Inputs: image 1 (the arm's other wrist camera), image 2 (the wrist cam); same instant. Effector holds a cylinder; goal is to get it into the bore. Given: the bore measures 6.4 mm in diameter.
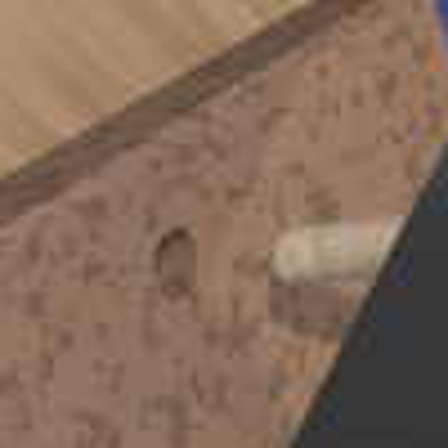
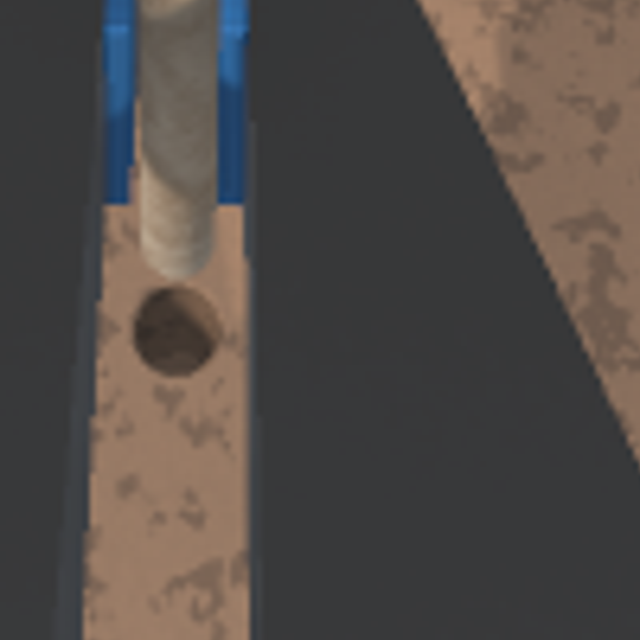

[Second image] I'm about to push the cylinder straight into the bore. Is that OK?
Yes. It's lined up and straight, so slide it straight in.

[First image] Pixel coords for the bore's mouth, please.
[179, 263]

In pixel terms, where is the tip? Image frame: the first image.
[293, 255]

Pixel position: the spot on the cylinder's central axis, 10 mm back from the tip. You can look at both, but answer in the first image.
[376, 247]

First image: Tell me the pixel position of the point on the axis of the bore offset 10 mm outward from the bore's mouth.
[255, 256]

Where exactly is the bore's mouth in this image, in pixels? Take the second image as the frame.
[177, 327]

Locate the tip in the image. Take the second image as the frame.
[178, 240]

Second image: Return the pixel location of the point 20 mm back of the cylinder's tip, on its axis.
[178, 99]

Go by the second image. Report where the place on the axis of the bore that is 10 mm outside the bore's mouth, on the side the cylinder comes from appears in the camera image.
[177, 267]

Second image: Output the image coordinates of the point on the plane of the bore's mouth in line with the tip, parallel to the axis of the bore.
[178, 330]

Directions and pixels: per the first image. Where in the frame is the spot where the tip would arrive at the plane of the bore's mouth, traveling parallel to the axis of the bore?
[178, 266]
